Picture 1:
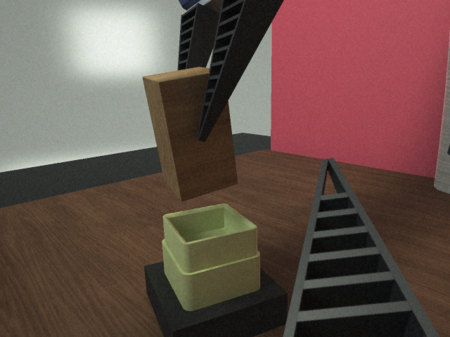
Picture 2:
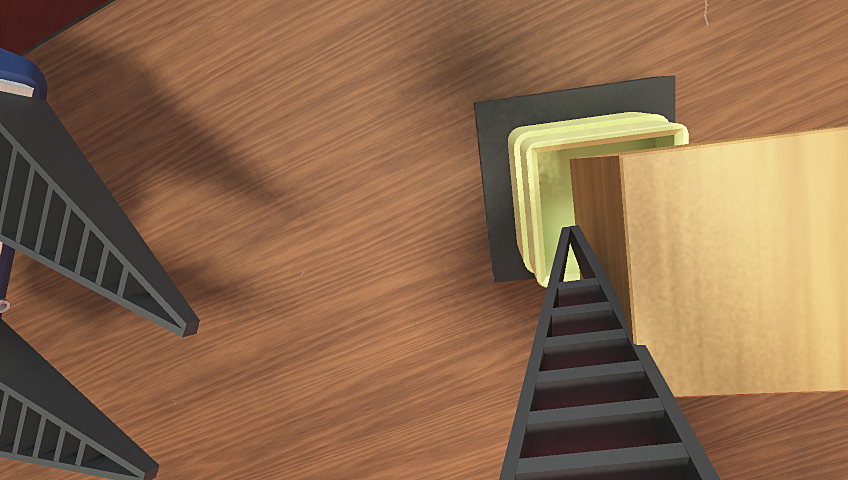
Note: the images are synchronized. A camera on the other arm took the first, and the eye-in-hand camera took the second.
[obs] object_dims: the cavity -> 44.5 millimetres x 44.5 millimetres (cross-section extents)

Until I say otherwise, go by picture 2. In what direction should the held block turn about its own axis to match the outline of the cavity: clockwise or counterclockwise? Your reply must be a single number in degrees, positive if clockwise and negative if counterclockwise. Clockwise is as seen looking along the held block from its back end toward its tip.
0
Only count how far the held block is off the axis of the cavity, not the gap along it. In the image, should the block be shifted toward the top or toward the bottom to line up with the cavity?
Toward the bottom
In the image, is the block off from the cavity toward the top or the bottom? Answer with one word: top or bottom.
top
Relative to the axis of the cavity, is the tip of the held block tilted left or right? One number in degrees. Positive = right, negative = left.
6
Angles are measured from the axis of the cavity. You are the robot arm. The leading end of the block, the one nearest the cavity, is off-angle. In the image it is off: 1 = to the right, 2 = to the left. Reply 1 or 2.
1
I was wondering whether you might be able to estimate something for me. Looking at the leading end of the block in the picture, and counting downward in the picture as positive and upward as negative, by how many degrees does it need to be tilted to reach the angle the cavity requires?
-8°
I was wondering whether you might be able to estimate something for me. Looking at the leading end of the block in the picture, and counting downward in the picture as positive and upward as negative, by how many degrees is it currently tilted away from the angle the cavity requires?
+8°
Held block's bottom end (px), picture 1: (199, 182)
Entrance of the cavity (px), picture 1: (207, 220)
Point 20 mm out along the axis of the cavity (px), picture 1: (206, 193)
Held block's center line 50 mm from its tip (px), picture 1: (187, 109)
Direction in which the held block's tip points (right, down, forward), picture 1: [0.12, 0.91, 0.39]
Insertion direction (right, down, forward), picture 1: [0.03, 0.97, 0.25]
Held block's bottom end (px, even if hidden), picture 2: (645, 217)
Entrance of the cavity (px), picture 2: (609, 210)
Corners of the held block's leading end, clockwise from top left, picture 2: (570, 160), (713, 142), (720, 276), (582, 287)
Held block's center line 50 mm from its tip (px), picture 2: (712, 246)
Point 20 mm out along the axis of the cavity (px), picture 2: (628, 225)
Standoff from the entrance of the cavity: 27.6 mm
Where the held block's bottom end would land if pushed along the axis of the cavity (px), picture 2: (615, 198)
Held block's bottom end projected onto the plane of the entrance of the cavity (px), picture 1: (201, 220)
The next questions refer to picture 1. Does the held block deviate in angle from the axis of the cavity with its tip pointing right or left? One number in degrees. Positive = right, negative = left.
6
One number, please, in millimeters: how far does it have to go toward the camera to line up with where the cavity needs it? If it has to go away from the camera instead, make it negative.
+0.9 mm
